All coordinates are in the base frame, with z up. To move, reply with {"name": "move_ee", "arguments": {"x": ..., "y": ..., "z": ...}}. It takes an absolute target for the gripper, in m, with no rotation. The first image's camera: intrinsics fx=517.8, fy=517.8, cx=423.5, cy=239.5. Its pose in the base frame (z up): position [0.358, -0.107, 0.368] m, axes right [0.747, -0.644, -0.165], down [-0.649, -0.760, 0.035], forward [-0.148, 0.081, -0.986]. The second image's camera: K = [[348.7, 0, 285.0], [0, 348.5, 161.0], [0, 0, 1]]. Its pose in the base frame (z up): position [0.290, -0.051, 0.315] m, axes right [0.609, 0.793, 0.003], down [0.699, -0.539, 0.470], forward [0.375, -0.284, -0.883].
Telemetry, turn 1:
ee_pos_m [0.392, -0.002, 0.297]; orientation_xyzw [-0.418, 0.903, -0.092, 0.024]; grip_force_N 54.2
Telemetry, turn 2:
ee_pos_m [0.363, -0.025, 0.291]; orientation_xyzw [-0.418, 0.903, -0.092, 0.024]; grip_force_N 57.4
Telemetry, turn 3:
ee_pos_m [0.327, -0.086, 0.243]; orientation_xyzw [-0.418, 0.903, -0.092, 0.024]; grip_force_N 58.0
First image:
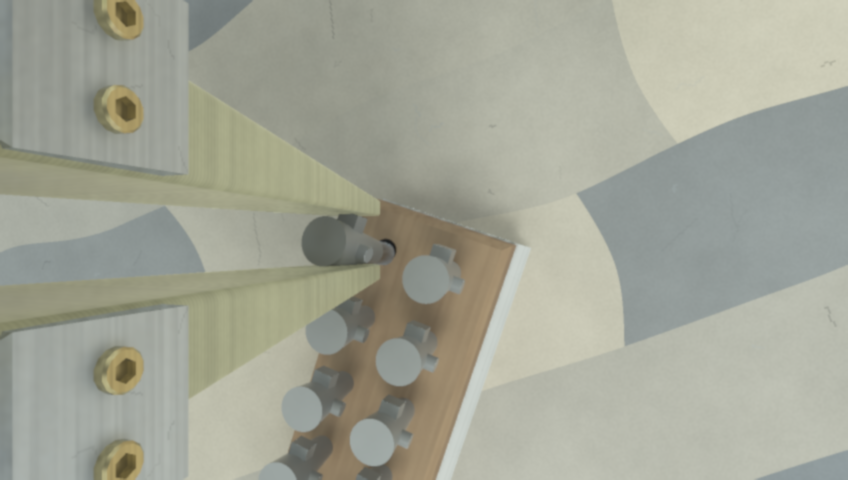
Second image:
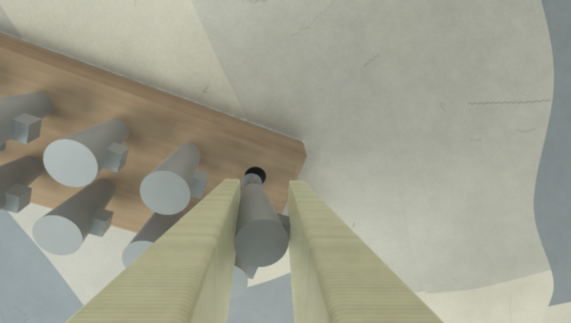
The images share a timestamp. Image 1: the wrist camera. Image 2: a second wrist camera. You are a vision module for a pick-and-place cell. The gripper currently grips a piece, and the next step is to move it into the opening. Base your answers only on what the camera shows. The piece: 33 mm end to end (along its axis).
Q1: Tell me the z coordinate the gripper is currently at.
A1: 0.243

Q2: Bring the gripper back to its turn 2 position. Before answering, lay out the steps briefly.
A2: Now at [0.327, -0.086, 0.243]
Move by [0.036, 0.061, 0.048]
x: 0.327 + 0.036 = 0.363
y: -0.086 + 0.061 = -0.025
z: 0.243 + 0.048 = 0.291
Answer: {"name": "move_ee", "arguments": {"x": 0.363, "y": -0.025, "z": 0.291}}
